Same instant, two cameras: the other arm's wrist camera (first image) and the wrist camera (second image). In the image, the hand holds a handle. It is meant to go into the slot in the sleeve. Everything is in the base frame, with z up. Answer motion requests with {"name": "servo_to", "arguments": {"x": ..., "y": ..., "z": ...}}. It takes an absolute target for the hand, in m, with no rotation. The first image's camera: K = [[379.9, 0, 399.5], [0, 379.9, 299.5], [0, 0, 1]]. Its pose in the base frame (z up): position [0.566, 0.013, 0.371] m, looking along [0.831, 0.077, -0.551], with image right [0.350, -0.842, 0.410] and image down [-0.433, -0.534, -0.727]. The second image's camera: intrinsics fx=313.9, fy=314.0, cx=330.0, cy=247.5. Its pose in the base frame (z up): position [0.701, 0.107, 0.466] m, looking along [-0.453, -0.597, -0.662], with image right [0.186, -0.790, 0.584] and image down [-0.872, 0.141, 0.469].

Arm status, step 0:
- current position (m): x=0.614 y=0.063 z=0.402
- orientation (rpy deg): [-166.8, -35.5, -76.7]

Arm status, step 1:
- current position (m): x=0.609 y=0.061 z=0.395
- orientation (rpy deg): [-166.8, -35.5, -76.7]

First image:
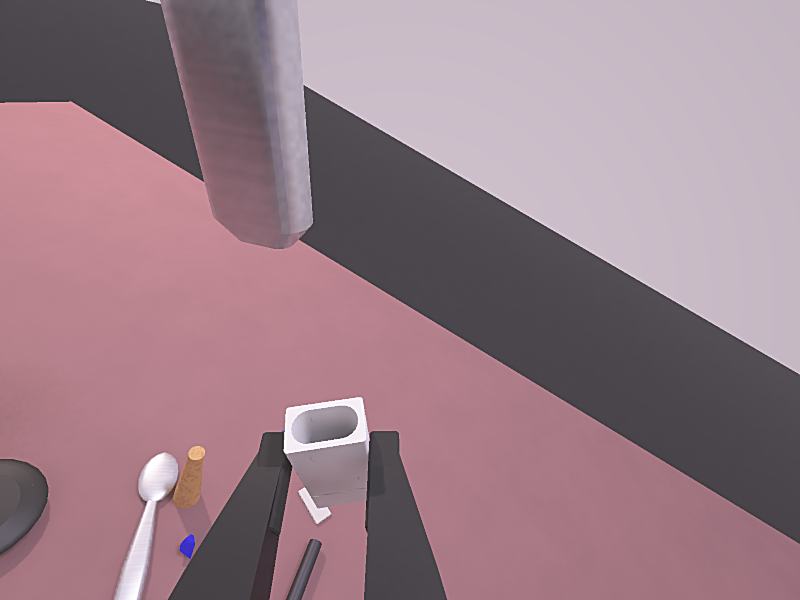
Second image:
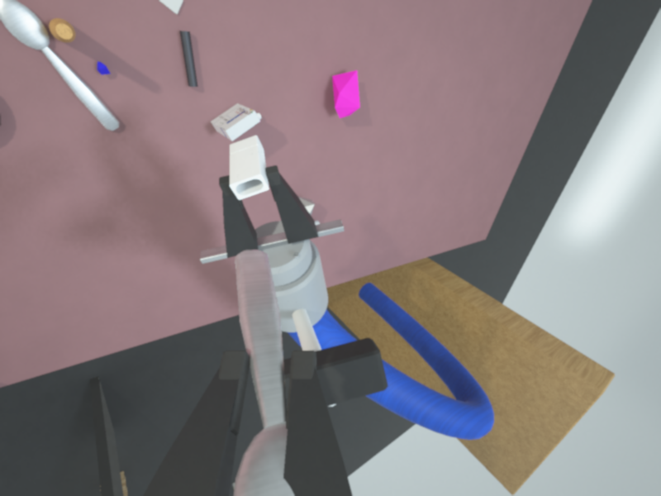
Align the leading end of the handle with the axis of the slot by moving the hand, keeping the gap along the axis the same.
{"name": "servo_to", "arguments": {"x": 0.606, "y": 0.059, "z": 0.395}}
